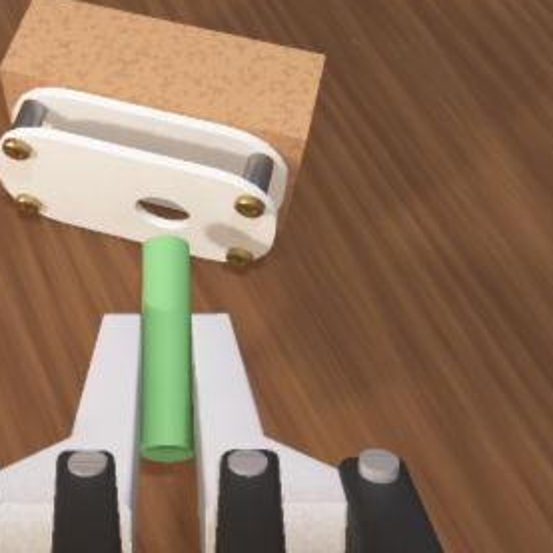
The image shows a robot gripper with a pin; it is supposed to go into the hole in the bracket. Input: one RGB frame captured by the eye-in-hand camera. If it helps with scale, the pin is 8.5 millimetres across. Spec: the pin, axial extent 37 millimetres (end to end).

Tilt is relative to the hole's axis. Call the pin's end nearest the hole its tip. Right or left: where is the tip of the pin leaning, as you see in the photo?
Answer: left
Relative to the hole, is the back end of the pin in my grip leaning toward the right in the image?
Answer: Yes
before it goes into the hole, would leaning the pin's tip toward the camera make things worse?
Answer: no
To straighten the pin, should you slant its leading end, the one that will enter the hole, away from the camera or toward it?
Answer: toward
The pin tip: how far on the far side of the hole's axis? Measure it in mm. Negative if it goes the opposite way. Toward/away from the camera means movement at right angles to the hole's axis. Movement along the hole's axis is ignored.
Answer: -3.7
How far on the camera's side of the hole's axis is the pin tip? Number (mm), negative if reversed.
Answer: 3.7
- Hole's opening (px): [162, 213]
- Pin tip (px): [166, 246]
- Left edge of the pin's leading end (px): [142, 244]
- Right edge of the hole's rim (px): [190, 222]
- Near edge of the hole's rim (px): [166, 199]
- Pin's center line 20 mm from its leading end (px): [166, 349]
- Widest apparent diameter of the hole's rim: 58 px
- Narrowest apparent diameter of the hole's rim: 28 px
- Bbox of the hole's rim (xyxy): [134, 197, 190, 228]
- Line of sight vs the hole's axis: 62°
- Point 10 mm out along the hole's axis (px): [148, 258]
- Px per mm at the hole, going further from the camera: 2.5
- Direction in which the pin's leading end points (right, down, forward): [0.00, -0.81, 0.59]
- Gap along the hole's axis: 8.4 mm
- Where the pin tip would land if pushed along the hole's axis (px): [177, 208]
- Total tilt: 16°
